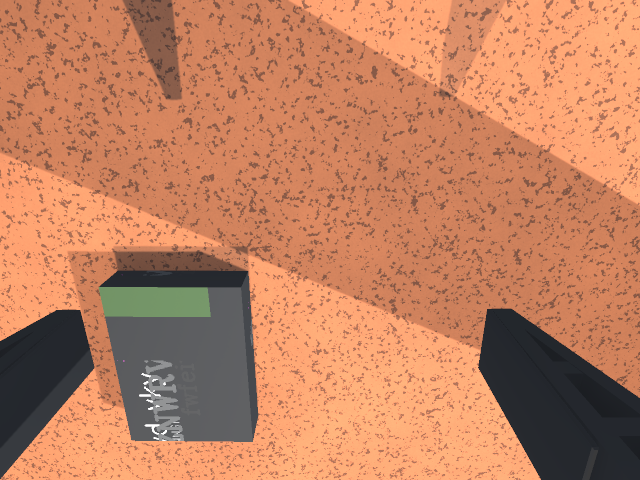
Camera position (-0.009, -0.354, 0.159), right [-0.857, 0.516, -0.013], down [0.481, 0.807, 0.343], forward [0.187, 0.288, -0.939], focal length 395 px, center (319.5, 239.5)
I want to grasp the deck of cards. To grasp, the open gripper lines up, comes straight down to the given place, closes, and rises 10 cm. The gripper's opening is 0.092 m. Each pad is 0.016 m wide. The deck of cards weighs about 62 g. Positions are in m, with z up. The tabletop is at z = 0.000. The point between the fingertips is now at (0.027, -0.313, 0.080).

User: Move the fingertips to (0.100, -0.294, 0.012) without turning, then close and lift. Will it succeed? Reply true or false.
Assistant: true

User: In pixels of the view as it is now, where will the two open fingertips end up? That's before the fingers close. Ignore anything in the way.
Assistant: (81, 351) and (287, 351)

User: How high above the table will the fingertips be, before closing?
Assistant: 0.012 m

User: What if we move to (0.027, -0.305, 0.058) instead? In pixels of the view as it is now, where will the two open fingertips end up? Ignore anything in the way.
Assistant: (149, 313) and (463, 312)

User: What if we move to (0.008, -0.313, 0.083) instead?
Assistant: (145, 309) and (568, 308)

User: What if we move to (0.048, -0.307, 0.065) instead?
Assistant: (78, 357) and (401, 356)
